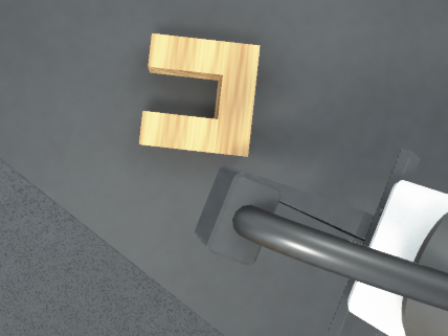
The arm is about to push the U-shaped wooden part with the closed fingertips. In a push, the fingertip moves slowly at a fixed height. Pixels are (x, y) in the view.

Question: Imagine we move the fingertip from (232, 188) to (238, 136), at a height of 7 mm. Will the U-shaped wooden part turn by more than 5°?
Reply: Yes
